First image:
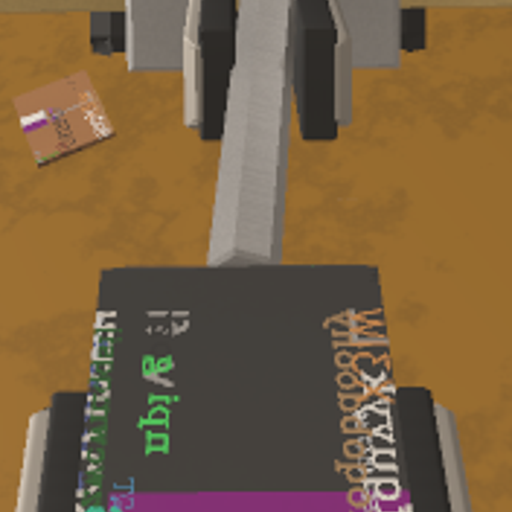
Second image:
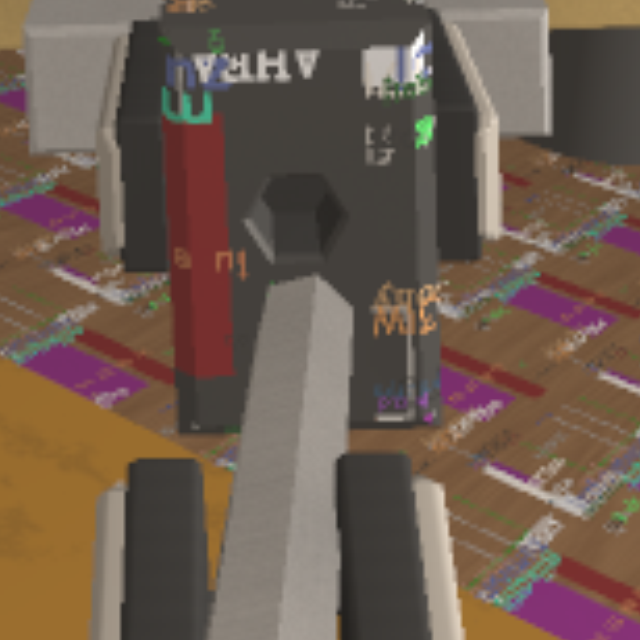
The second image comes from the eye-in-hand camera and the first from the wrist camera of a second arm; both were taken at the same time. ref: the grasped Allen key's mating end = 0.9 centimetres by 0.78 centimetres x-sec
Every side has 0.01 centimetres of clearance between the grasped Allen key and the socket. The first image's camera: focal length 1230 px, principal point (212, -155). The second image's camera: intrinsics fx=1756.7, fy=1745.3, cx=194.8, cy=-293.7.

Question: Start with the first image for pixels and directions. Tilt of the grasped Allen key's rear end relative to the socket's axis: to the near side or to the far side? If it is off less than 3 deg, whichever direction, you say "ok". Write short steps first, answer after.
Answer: Tip at (243, 276)
30 mm back along its center line: (260, 96)
If it were straight, that would be at (239, 103)
The difference has a component of 7.3 px to the near side
At about 5.48 px/mm, that's 7.3 / 5.48 = 1.3 mm
Its rear end leans asin(1.3 / 30) = 2° that way, so its tip points to the far side
Final answer: ok

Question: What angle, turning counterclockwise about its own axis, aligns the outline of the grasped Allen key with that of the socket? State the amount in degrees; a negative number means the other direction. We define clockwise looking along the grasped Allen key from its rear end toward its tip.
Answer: -15

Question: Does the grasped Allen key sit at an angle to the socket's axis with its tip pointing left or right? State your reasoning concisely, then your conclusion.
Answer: Tip at (243, 276)
30 mm back along its center line: (260, 96)
If it were straight, that would be at (239, 103)
The difference has a component of 20.7 px right
At about 7.2 px/mm, that's 20.7 / 7.2 = 2.9 mm
Its rear end leans asin(2.9 / 30) = 6° that way, so its tip points left
Final answer: left

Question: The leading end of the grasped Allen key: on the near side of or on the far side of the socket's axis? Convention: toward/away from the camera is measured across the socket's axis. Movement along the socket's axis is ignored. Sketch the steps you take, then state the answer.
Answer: The first image: tip at (243, 276), socket at (246, 377)
The second image: tip at (306, 317), socket at (296, 218)
Let g be the gap along the axis, d the offset away from the first image's camera, and s the offset to the right in the first image
s ≈ -0.1 mm
In the first image it looks 10.9 mm out along the axis: 0.8 g - 0.6 d = 10.9
In the second image it looks 8.6 mm out along the axis: 0.4 g + 0.91 d - 0.06 s = 8.6
Solving: g = 15.6 mm, d = 2.6 mm
Final answer: far side

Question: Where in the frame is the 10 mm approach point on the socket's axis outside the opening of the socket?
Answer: (244, 300)

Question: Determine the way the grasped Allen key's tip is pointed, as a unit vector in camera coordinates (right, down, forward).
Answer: [-0.10, 0.54, -0.84]

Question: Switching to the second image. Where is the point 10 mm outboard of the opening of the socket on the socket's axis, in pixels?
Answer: (300, 263)

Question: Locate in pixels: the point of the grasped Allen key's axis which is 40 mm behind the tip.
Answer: (276, 573)

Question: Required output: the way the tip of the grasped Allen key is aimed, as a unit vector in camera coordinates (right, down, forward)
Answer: [0.11, -0.09, 0.99]

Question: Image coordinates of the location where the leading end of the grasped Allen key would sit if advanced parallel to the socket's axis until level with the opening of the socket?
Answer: (298, 243)

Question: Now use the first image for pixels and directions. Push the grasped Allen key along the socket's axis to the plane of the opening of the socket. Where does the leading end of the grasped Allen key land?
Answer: (245, 393)

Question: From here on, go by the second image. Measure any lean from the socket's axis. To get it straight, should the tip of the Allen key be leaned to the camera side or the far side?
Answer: Lean it 3° to the camera side.

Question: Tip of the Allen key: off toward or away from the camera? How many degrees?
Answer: Away, 3°
